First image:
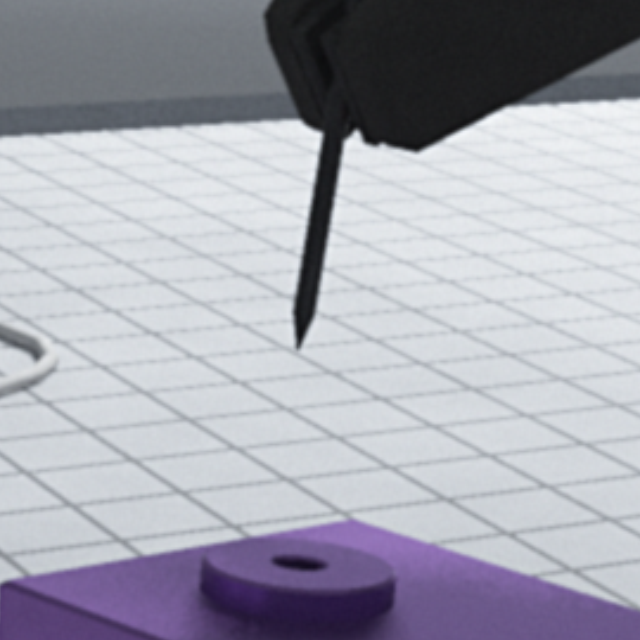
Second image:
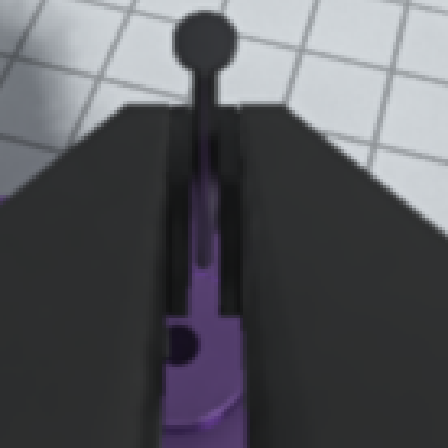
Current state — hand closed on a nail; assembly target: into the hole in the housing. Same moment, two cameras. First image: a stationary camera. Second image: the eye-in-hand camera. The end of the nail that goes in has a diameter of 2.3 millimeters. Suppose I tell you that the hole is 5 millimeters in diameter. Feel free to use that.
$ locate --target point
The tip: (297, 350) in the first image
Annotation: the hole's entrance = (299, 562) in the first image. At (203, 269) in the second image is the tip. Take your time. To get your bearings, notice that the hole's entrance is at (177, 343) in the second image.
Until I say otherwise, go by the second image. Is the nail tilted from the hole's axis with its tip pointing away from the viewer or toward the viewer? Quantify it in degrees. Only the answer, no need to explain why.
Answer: Away, 6.5°
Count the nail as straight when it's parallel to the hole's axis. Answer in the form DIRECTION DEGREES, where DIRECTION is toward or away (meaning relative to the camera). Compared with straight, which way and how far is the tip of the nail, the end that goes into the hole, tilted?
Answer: away 6.5
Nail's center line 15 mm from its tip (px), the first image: (324, 191)
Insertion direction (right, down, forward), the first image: [-0.09, 0.96, 0.26]
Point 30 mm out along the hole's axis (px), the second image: (173, 221)
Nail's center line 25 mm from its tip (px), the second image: (204, 174)
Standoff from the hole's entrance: 19.9 mm
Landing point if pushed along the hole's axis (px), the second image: (203, 345)
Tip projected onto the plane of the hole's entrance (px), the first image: (279, 554)
